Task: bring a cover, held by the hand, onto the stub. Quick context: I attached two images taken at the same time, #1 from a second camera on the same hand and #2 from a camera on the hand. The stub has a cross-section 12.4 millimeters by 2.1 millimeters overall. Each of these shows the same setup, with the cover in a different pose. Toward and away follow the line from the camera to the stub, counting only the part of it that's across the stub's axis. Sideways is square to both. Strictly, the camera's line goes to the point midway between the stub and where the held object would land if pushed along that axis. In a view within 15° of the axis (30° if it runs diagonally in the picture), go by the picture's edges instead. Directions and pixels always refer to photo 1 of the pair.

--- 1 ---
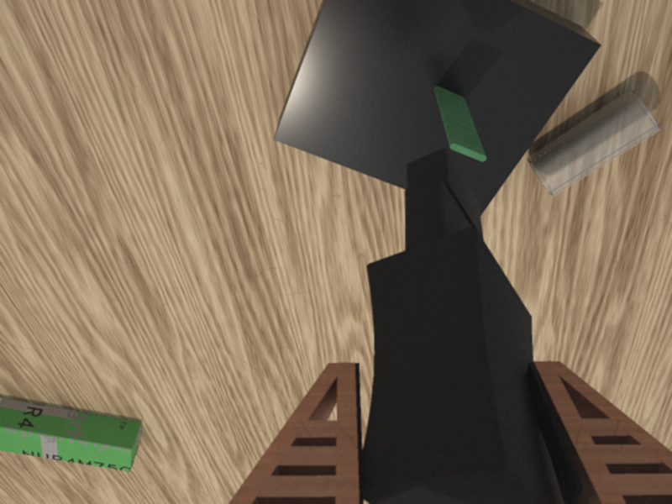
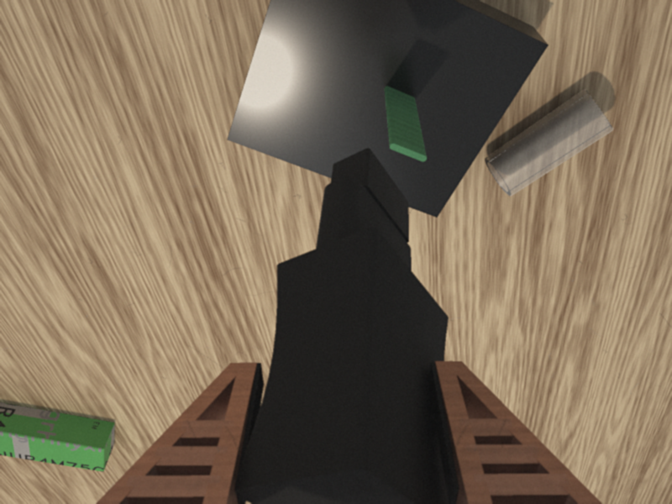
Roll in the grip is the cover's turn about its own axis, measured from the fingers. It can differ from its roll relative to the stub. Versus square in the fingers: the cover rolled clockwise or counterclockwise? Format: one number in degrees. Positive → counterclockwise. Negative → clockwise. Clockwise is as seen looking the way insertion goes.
+32

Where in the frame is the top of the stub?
(468, 152)

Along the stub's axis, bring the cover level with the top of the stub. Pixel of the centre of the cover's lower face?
(431, 132)

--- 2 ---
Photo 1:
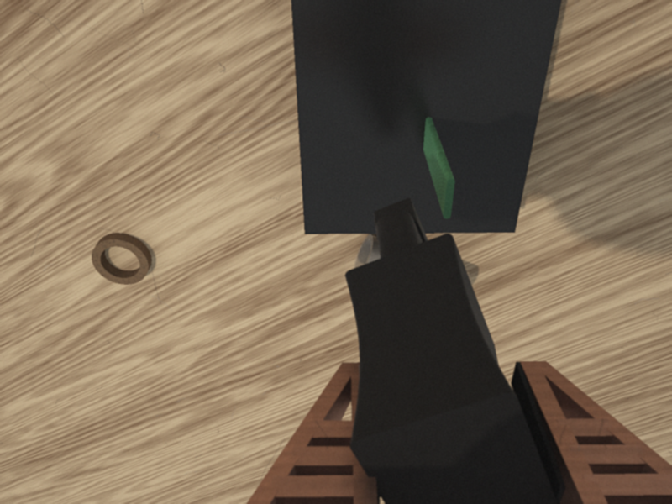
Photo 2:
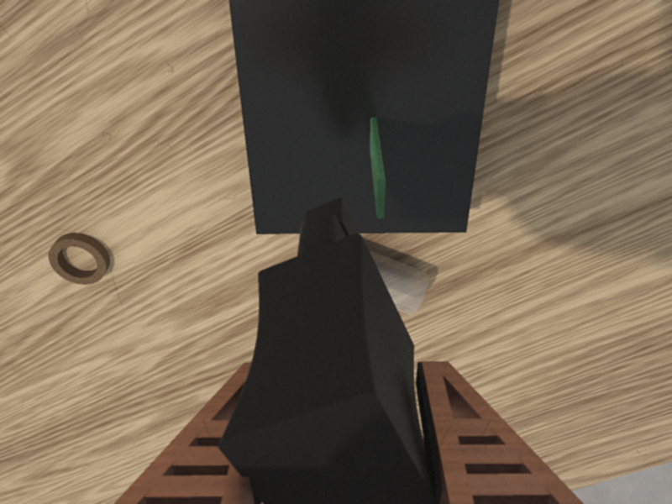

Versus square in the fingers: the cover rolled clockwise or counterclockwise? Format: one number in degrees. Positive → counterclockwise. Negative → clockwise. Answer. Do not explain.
+23

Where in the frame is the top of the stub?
(448, 199)

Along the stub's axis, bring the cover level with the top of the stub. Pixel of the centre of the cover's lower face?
(403, 230)

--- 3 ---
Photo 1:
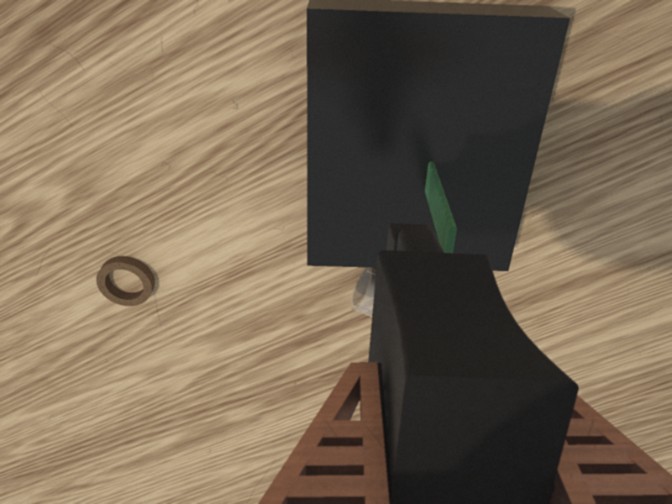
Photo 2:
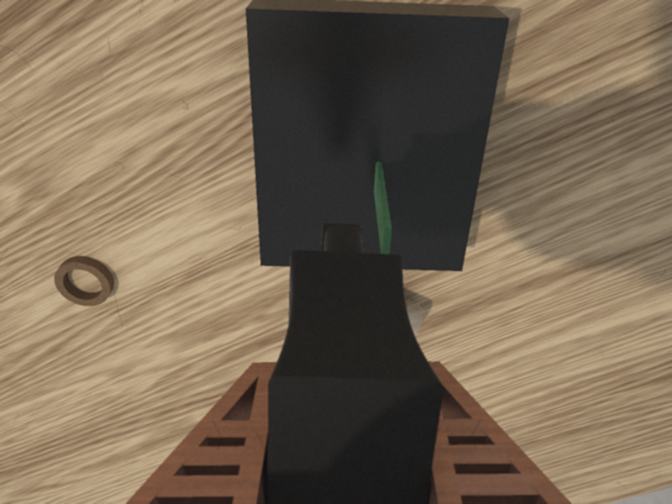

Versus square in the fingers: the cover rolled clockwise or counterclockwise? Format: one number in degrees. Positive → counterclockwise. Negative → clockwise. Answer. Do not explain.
-4

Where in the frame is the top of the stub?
(450, 245)

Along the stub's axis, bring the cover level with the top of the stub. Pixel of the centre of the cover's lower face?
(403, 250)

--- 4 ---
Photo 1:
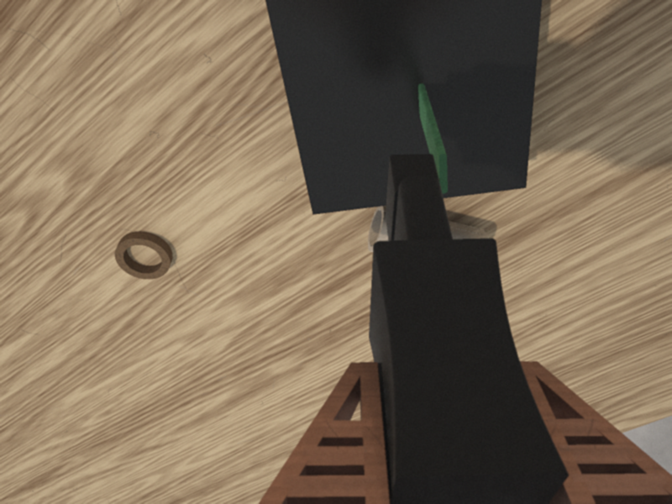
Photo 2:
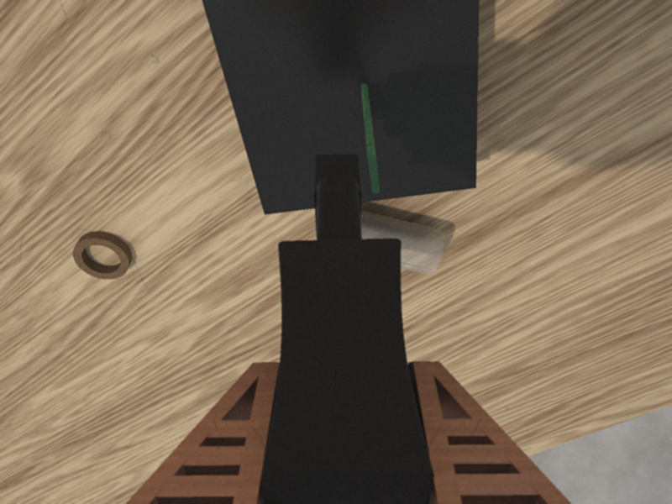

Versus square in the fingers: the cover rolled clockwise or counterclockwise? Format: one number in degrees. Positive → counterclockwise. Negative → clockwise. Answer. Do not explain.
0

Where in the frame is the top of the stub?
(443, 174)

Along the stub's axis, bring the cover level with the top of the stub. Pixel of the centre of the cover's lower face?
(406, 177)

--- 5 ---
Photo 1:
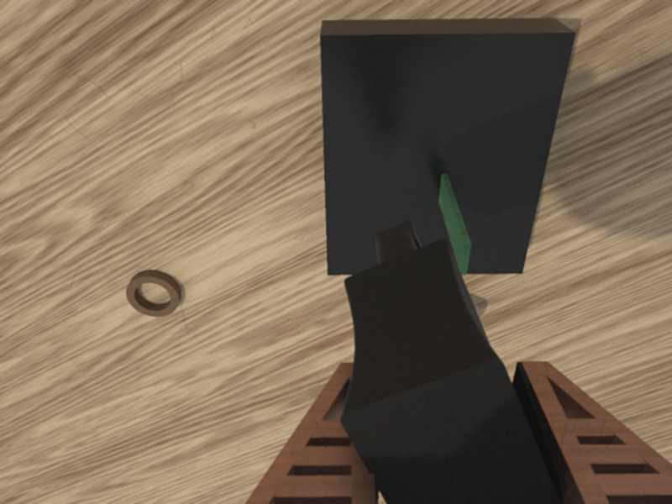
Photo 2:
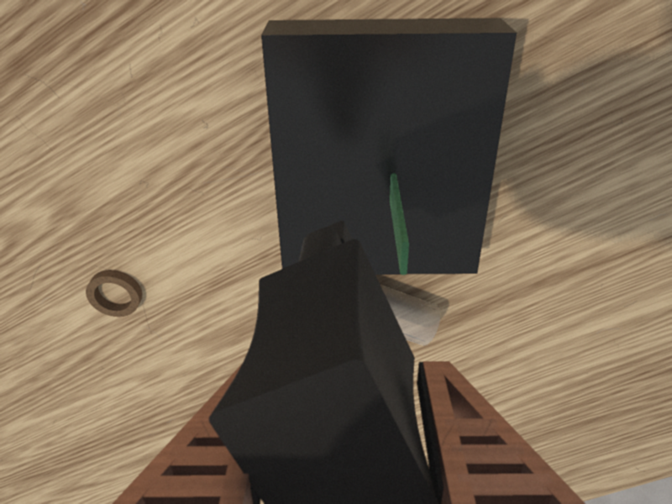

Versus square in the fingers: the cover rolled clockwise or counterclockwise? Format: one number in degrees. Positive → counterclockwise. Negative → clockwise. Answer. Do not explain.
+24

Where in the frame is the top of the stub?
(465, 258)

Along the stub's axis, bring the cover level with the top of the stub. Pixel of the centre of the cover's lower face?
(403, 243)
